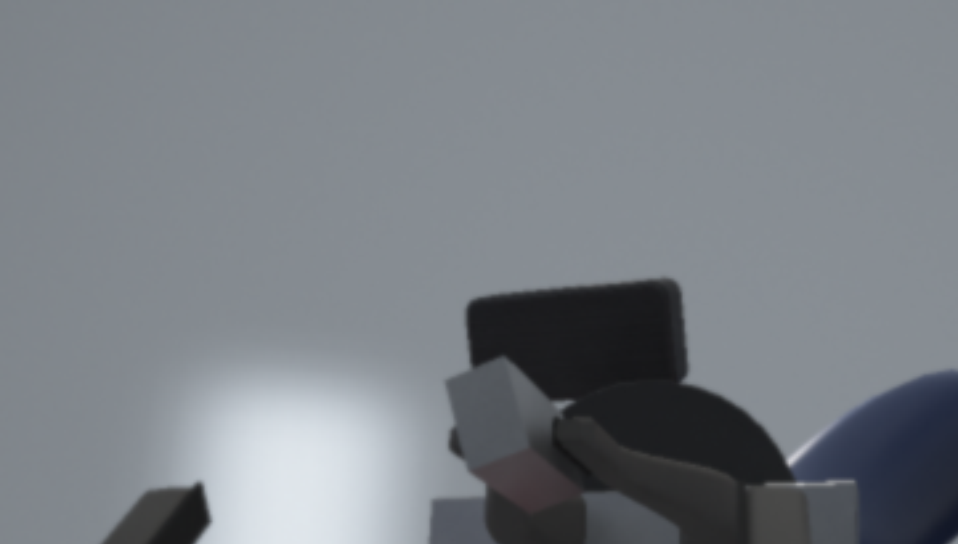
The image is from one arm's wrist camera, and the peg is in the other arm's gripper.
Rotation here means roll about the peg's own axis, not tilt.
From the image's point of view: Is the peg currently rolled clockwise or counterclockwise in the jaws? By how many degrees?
Counterclockwise, 19°
